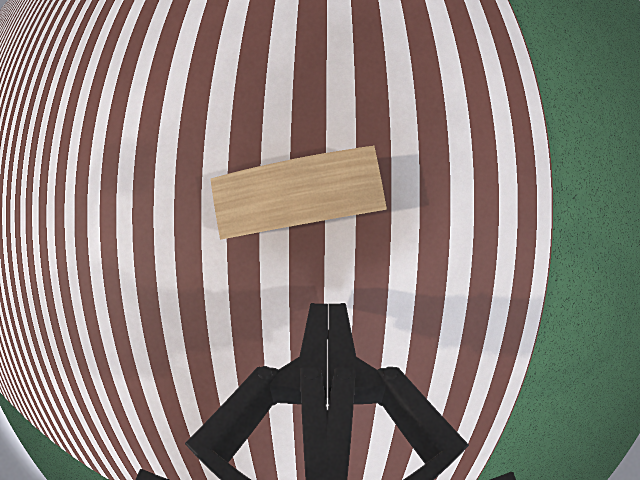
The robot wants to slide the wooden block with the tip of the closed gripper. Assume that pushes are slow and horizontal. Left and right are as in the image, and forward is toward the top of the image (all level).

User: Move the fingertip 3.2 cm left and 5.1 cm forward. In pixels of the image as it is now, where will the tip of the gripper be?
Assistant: (258, 200)

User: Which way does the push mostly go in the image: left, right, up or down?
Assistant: up

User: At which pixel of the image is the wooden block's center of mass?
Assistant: (298, 194)

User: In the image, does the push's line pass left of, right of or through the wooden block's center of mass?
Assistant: Left of it

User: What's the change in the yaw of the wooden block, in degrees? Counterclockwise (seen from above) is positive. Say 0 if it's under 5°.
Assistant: -29
